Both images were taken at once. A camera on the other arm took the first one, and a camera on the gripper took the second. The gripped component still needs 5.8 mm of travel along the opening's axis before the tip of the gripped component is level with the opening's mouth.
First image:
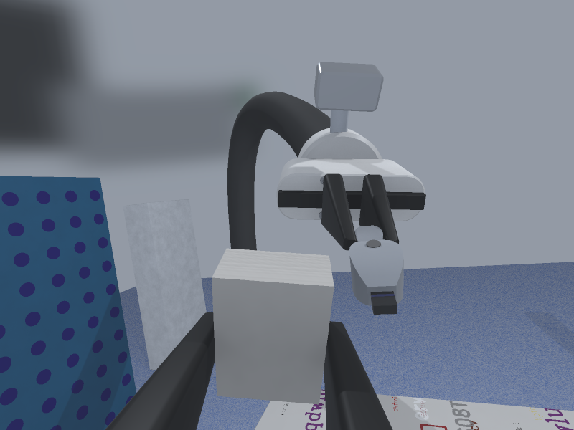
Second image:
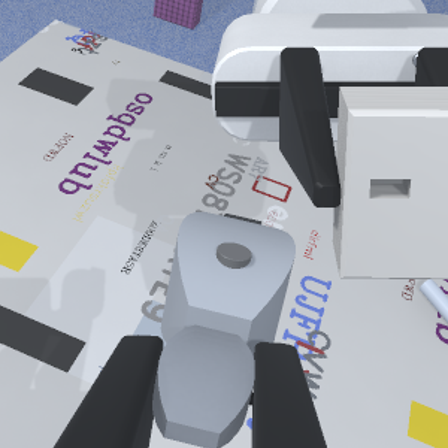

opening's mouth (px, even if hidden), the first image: (292, 300)
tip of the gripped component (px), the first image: (385, 310)
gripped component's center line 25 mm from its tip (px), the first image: (375, 265)
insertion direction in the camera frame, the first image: [-0.05, 0.36, -0.93]
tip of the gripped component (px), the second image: (241, 225)
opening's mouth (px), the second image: (390, 189)
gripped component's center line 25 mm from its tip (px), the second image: (225, 291)
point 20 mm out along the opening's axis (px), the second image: (411, 241)
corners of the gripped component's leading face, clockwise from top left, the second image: (225, 212), (262, 221), (258, 238), (221, 229)
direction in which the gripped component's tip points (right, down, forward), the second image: [0.11, -0.25, 0.96]
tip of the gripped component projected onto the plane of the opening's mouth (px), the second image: (242, 211)
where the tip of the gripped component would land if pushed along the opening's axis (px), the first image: (390, 322)
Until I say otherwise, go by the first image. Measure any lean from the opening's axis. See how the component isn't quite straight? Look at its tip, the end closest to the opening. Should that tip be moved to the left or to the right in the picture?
Right
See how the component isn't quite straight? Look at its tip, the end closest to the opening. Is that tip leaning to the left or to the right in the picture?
Left
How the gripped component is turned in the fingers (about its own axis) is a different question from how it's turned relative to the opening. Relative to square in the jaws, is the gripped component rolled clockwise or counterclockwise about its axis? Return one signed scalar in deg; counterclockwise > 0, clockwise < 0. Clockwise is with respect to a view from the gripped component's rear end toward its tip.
-9
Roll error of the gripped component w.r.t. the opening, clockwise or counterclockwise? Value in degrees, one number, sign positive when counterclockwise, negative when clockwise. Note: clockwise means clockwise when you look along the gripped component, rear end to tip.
-11
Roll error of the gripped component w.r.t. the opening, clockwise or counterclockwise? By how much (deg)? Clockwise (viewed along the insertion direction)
clockwise, 11°
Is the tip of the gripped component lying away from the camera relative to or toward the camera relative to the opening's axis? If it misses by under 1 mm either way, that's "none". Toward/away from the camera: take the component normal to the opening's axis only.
away
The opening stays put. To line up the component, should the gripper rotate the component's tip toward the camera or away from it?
Rotate the tip 4° toward the camera.
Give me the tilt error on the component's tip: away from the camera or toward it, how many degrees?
Away from the camera, 4°
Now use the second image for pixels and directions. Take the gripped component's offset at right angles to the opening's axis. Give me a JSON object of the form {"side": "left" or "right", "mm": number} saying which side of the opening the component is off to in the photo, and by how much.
{"side": "left", "mm": 30.5}
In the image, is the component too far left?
Yes
